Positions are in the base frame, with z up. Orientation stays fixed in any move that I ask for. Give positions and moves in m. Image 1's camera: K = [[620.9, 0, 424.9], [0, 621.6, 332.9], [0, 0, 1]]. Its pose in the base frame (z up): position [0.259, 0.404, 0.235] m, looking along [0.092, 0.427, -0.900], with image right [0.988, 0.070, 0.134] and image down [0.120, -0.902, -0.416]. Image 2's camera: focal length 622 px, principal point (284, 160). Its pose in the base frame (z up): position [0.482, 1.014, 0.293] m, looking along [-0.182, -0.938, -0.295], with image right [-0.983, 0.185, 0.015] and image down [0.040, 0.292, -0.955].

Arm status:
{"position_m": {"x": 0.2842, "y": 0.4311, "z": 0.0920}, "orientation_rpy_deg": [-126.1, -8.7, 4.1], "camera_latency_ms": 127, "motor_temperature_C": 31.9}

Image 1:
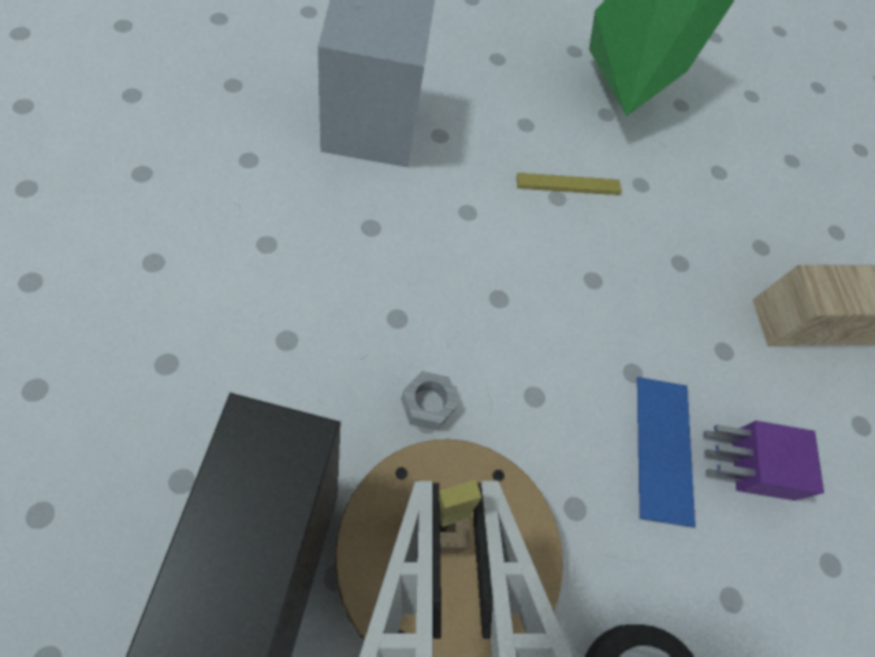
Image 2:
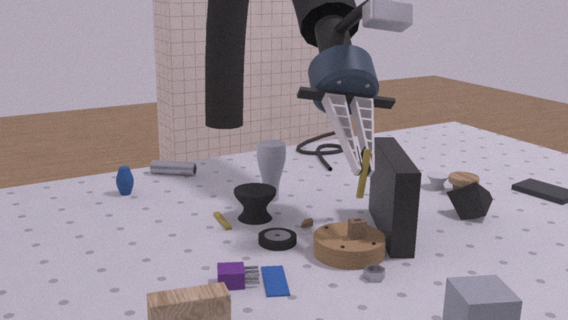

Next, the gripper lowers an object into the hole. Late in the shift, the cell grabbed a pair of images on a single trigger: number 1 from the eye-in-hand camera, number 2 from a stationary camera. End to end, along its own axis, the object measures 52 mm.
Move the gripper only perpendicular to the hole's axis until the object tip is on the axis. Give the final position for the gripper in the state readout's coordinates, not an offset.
{"x": 0.2854, "y": 0.4321, "z": 0.0920}
